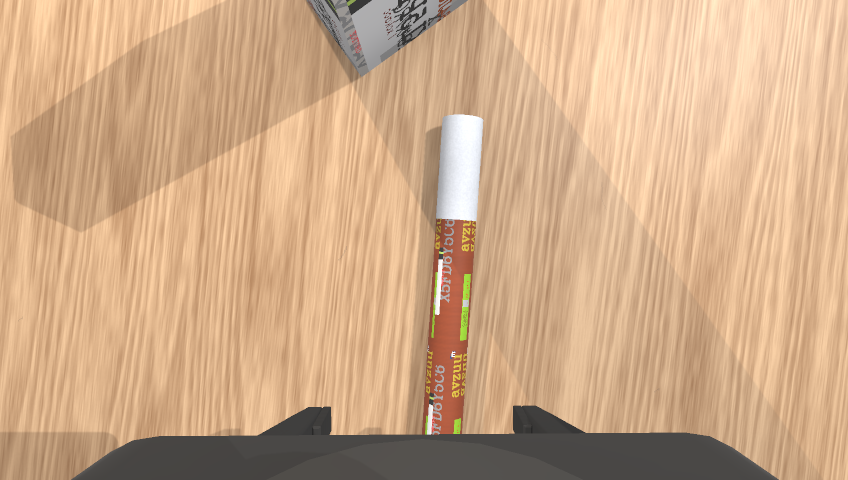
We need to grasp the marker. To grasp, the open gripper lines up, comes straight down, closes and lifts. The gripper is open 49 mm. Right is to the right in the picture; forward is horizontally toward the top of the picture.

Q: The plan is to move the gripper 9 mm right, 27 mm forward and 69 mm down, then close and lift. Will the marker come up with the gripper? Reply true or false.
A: true

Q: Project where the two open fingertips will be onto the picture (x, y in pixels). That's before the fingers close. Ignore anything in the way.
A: [383, 290] and [502, 290]

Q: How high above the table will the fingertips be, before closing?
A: 3 mm

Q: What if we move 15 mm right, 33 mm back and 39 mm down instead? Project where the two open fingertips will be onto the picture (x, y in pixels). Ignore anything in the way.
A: [396, 469] and [535, 468]

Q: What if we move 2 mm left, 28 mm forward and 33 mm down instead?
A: [343, 299] and [488, 298]
